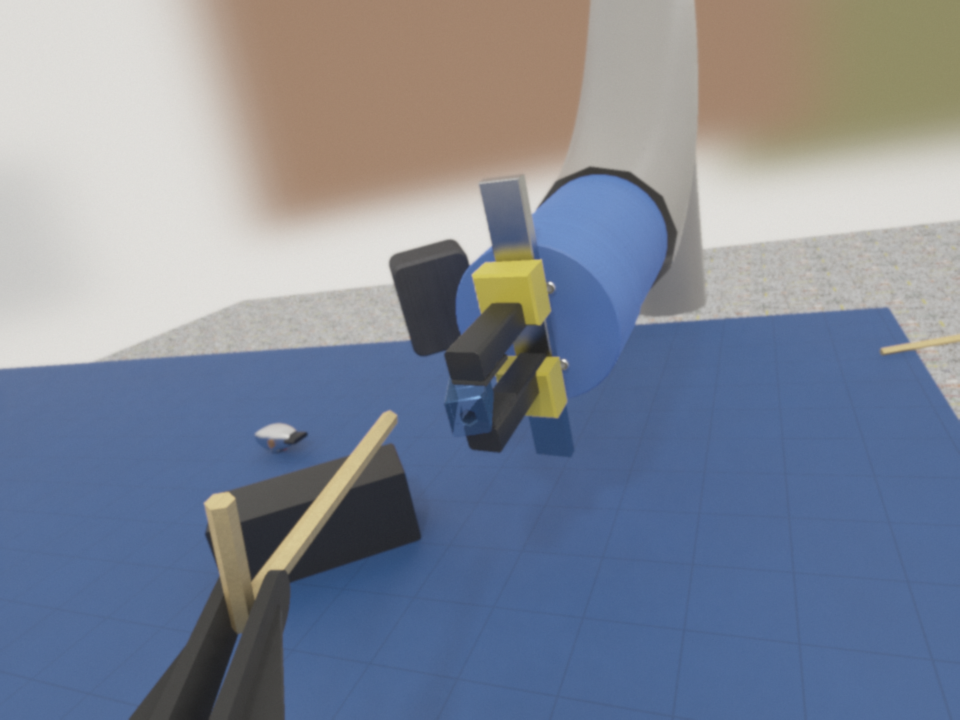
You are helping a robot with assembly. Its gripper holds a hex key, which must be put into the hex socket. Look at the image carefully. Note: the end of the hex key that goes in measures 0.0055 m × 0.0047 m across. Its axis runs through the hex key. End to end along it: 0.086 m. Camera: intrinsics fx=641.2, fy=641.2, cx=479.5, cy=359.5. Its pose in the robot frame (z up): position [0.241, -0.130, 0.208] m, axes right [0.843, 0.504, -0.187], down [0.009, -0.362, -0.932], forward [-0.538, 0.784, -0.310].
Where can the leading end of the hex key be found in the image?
(390, 417)
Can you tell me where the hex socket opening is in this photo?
(467, 417)
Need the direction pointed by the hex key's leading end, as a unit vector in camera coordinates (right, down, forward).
[0.25, -0.41, 0.88]
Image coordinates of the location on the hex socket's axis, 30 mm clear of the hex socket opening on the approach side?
(460, 475)
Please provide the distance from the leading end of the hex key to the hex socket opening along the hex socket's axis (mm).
4.0 mm
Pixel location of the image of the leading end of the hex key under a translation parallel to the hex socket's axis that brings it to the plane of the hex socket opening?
(392, 410)
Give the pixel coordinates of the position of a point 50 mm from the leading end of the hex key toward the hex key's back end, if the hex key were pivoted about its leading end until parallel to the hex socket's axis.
(356, 525)
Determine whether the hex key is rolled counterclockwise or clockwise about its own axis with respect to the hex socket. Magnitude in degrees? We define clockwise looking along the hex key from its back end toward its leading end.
Clockwise, 12°
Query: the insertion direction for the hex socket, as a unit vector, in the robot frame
[-0.44, 0.89, 0.15]
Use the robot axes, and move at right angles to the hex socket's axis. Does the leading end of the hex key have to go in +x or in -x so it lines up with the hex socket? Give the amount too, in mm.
+x, 20.7 mm
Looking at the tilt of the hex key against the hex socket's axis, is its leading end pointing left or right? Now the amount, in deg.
Right, 12°
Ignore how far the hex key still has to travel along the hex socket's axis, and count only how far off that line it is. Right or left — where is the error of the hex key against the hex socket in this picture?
Left
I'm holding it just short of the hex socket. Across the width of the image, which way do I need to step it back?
To the right.
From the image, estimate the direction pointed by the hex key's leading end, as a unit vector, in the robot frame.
[-0.27, 0.96, 0.07]
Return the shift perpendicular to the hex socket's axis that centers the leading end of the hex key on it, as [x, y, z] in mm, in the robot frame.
[20.7, 11.3, -6.6]
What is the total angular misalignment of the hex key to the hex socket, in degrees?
12°
